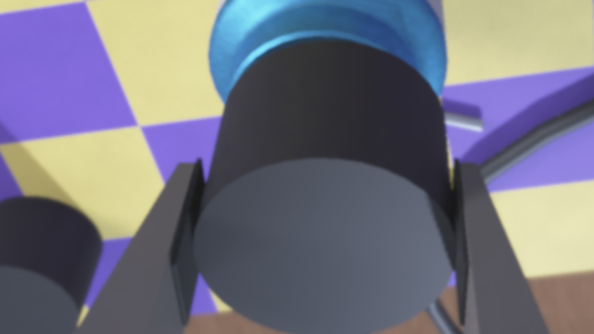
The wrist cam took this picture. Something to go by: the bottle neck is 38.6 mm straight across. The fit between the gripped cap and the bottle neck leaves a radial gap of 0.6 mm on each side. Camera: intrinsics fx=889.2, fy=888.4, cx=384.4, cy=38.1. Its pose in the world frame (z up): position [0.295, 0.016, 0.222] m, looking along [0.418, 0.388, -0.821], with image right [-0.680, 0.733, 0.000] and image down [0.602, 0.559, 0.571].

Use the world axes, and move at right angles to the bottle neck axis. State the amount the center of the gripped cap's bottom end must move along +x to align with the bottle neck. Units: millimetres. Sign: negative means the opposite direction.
+1.7
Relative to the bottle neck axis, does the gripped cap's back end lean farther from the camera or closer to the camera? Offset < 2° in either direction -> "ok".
ok
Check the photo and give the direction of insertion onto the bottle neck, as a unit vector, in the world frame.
[0.00, 0.00, -1.00]
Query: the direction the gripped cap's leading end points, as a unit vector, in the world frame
[0.00, 0.00, -1.00]
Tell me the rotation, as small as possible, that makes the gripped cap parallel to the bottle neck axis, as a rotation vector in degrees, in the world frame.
[0, 0, 0]
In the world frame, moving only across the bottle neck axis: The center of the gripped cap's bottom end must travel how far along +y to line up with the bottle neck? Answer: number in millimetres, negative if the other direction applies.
-1.6
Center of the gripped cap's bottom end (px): [334, 130]
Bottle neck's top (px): [324, 112]
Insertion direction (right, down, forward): [0.00, -0.57, 0.82]
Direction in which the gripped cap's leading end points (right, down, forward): [0.00, -0.57, 0.82]
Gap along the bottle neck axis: 5.8 mm
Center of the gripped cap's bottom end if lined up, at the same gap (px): [322, 131]
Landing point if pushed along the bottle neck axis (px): [335, 111]
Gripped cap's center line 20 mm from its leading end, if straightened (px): [329, 205]
